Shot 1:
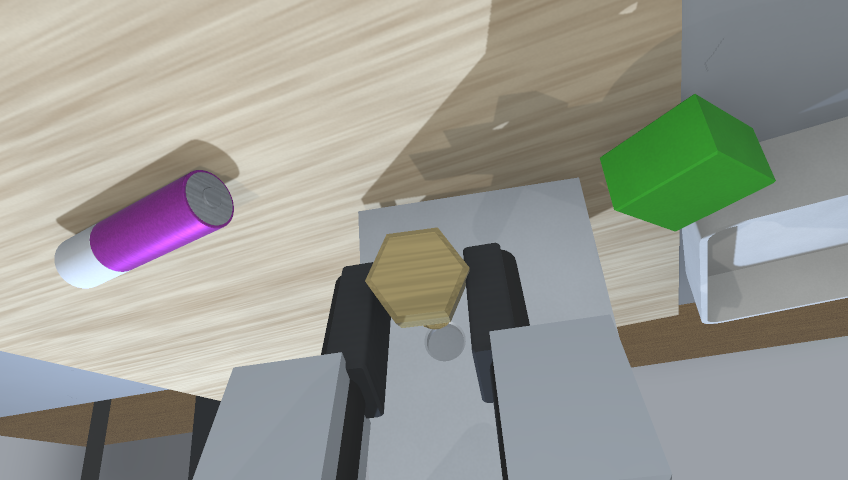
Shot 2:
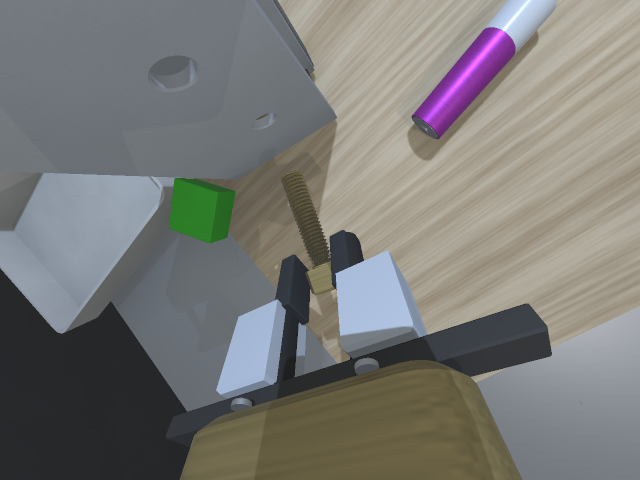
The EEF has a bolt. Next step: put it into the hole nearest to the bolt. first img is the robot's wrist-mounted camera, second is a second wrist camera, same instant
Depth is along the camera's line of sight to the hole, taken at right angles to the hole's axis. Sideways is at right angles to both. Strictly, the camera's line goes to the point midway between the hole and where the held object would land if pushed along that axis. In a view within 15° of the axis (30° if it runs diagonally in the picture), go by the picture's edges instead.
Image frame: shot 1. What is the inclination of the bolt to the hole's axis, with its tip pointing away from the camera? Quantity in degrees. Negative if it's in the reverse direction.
13
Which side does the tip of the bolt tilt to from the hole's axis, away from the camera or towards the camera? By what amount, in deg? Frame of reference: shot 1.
Away, 13°
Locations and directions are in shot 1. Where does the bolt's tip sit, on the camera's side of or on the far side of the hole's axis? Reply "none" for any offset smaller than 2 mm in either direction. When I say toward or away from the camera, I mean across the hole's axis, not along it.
none
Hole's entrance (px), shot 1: (444, 340)
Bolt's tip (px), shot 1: (434, 310)
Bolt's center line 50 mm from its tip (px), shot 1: (416, 274)
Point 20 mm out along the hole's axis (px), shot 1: (436, 319)
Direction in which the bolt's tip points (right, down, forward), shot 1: [0.08, 0.23, 0.97]
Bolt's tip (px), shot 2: (291, 175)
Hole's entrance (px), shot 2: (264, 121)
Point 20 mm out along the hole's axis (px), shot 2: (286, 165)
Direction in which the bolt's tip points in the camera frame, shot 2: [-0.34, -0.93, 0.12]
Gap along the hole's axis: 24.6 mm
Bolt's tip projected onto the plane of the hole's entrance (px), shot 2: (264, 122)
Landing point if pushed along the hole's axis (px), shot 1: (445, 338)
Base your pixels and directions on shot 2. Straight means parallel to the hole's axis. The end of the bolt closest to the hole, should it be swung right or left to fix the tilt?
It should be swung left.
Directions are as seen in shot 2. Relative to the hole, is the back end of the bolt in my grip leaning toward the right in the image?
No
